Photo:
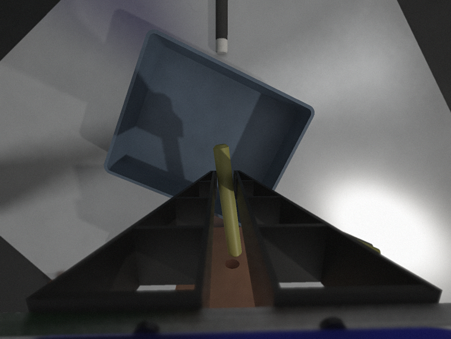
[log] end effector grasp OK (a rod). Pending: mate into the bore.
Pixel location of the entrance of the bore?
[232, 263]

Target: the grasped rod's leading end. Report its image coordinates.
[235, 254]

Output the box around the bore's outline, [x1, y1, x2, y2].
[224, 259, 239, 268]

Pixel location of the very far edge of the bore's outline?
[232, 259]

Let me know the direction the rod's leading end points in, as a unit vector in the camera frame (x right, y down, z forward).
[0.13, 0.96, 0.24]

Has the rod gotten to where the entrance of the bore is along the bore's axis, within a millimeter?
no

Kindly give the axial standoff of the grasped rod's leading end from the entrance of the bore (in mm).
6.0

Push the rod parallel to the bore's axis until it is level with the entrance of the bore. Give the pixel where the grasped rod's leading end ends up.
[235, 260]

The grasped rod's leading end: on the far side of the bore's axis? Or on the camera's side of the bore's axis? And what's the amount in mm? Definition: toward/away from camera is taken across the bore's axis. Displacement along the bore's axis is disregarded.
3.7 mm to the far side

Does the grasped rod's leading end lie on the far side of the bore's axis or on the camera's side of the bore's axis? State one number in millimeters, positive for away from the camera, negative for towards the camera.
3.7

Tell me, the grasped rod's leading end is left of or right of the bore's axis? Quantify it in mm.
2.2 mm right

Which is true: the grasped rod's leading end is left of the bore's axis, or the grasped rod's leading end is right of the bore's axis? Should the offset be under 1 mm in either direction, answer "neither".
right

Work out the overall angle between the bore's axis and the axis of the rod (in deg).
7.1
